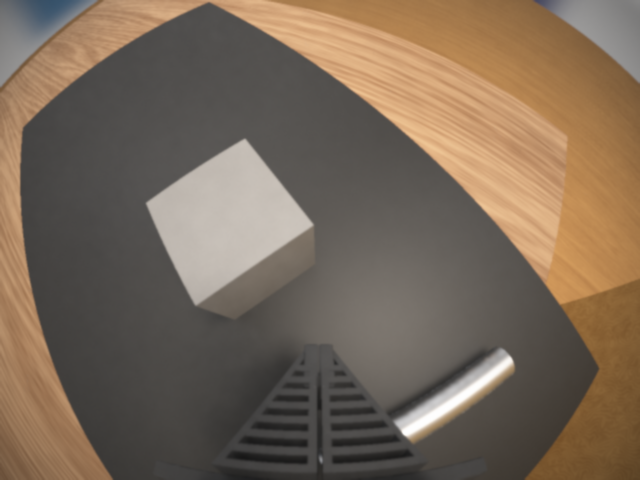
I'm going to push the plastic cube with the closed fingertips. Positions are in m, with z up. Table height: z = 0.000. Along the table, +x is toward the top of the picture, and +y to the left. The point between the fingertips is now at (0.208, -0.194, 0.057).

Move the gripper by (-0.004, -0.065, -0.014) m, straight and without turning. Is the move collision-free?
Yes.
